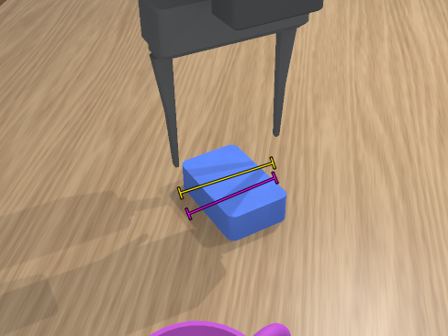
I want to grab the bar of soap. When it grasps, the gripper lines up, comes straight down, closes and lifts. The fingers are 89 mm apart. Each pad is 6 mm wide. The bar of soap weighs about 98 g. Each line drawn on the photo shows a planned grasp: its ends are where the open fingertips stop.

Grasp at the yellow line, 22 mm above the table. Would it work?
Yes.
